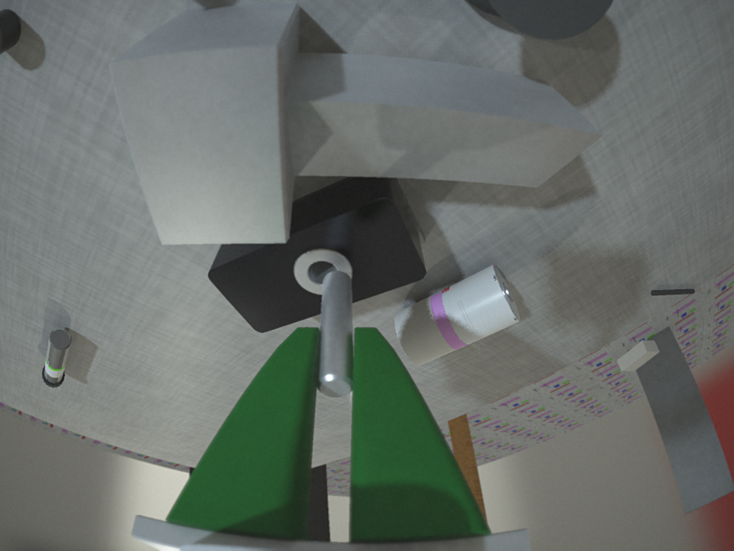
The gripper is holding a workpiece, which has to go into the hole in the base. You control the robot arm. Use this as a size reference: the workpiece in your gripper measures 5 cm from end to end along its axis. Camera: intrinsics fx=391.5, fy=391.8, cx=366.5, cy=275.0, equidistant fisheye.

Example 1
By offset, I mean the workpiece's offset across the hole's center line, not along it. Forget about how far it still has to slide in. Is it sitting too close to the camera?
Yes
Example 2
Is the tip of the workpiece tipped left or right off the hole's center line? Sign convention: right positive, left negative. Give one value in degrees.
-1
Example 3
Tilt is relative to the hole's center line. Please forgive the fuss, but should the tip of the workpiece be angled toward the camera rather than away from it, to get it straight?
Yes
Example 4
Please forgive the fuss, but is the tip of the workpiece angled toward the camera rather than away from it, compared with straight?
No
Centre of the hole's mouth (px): (322, 273)
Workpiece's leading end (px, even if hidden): (337, 280)
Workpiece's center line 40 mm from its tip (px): (335, 362)
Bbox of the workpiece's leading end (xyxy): [326, 271, 349, 289]
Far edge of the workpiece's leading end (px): (336, 289)
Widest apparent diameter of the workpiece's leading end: 23 px
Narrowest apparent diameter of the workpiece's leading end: 18 px
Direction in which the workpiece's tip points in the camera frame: [-0.04, -0.61, 0.79]
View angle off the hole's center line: 40 degrees
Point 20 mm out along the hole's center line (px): (318, 310)
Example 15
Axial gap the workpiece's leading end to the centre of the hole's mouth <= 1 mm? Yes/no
No
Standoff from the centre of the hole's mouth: 5.6 mm
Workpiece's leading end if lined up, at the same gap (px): (321, 283)
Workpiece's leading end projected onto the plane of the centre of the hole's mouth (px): (338, 271)
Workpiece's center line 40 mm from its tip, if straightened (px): (332, 366)
